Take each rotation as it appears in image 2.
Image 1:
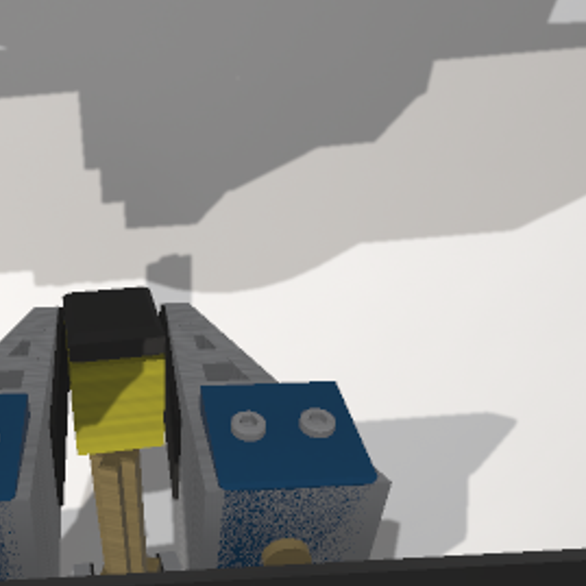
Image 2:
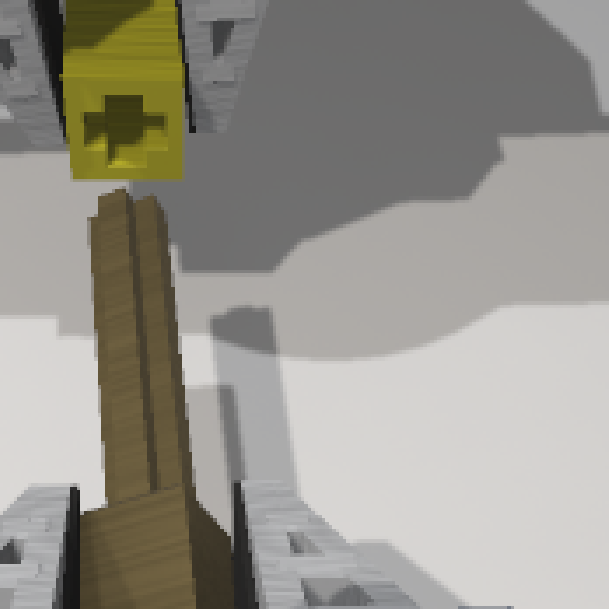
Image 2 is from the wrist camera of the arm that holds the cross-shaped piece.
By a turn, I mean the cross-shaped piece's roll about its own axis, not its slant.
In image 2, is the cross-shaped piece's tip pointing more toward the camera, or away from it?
away
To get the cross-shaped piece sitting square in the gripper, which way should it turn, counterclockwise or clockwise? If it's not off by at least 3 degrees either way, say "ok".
clockwise
